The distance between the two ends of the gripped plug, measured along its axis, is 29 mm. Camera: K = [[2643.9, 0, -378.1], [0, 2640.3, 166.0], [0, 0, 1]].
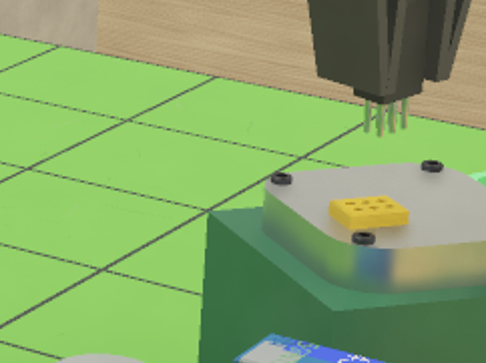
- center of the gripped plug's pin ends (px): (385, 130)
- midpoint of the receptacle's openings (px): (369, 204)
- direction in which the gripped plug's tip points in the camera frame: [0.04, 0.93, 0.36]
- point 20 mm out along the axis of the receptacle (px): (377, 112)
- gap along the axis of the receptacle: 16.8 mm
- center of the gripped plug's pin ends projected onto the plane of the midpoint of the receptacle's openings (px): (378, 207)
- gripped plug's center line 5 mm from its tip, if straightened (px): (387, 106)
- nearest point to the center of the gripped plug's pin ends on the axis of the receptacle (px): (376, 127)
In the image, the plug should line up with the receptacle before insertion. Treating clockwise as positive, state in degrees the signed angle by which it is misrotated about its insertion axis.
-22°
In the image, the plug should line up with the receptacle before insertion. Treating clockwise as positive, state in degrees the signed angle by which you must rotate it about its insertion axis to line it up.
+22°
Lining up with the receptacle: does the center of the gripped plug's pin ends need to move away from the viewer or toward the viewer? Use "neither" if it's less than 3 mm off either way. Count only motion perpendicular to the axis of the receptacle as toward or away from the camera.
neither
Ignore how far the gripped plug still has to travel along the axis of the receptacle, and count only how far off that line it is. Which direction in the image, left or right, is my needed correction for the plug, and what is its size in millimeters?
Left, 1.9 mm
